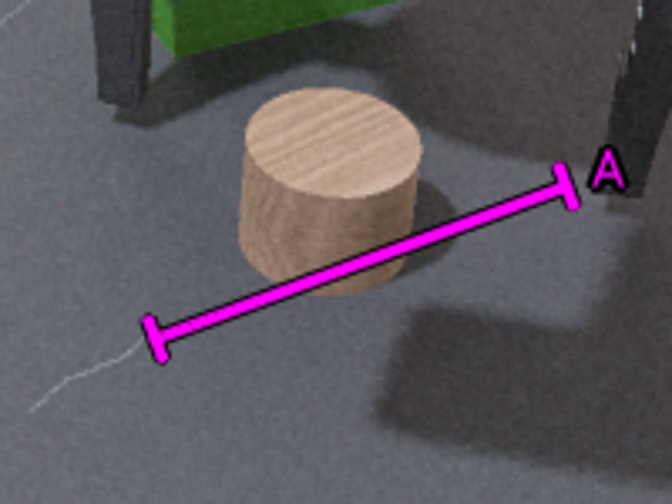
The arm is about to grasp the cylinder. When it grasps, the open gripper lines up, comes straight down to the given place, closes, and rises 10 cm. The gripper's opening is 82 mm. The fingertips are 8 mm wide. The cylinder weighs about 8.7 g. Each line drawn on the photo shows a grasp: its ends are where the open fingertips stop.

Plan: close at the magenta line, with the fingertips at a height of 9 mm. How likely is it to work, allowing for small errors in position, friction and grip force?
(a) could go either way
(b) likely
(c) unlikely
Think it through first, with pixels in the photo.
Open fingertips: (155, 339) and (566, 186)
Way in: clear.
The fingers overlap it by 12 mm from their tips.
They only catch its edge, so the first finger pushes it aside.
Answer: c
